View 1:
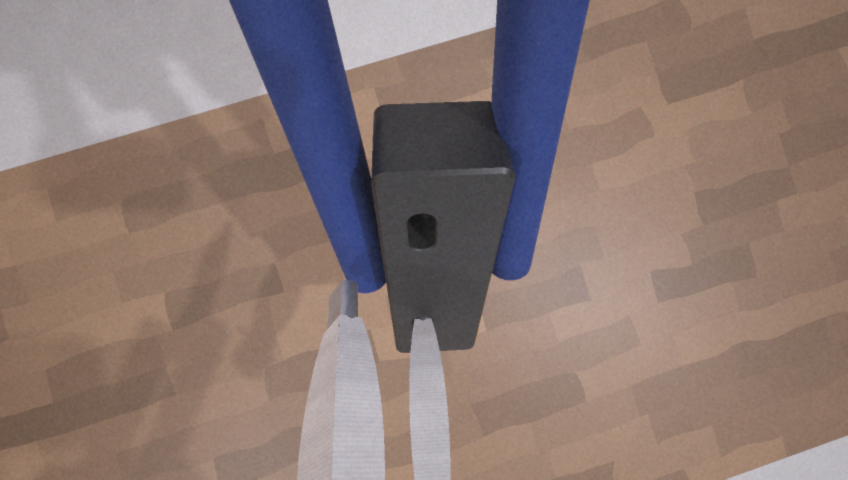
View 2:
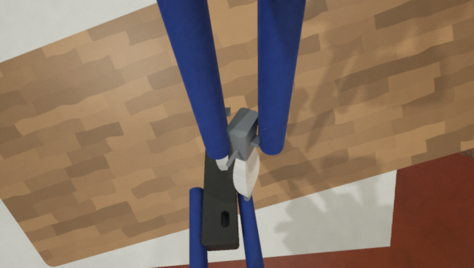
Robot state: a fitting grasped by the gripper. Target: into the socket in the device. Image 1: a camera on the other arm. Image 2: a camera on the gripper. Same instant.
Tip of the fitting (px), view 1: (343, 290)
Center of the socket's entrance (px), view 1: (421, 233)
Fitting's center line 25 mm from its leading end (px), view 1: (338, 441)
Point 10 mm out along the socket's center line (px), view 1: (425, 287)
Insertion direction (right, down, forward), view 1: [-0.05, -0.80, 0.60]
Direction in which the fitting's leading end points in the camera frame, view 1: [-0.09, -0.80, 0.60]
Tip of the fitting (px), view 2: (248, 194)
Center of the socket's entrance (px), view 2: (225, 218)
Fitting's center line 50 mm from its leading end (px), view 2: (244, 147)
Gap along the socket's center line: 3.0 mm
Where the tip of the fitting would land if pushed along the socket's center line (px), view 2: (248, 196)
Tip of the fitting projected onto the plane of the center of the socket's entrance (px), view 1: (344, 276)

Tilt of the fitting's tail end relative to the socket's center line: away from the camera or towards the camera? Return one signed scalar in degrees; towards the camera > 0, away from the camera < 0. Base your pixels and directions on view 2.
0.0

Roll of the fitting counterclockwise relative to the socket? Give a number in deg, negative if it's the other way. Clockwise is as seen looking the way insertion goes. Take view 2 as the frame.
-30.2

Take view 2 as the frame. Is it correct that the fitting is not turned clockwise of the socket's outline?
No

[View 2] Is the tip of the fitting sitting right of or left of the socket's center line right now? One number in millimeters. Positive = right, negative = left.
15.1

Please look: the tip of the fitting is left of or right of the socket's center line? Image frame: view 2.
Right

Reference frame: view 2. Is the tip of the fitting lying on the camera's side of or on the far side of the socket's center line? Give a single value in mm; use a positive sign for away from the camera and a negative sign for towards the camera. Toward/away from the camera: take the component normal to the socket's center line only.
11.4

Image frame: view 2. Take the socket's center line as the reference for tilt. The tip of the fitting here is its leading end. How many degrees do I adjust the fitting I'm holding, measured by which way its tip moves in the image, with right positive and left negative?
-2.2°

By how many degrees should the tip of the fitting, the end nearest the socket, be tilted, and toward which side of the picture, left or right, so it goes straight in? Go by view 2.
2.2° to the left

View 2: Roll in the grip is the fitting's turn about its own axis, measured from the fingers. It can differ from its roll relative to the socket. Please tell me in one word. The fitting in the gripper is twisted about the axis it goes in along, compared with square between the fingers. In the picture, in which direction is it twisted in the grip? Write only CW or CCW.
CW

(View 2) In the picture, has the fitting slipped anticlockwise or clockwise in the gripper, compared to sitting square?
clockwise
